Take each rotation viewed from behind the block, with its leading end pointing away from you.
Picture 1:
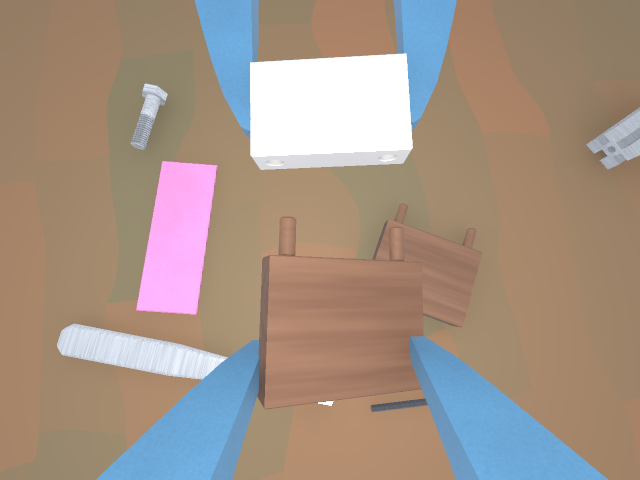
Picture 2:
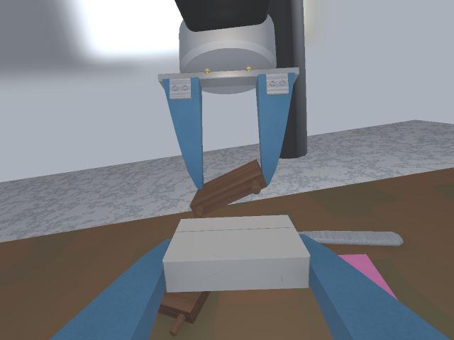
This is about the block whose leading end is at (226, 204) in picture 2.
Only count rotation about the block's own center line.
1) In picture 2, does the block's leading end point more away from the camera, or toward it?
Toward

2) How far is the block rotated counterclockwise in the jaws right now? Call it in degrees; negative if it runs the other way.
-24

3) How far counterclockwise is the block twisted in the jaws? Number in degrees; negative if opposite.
-24
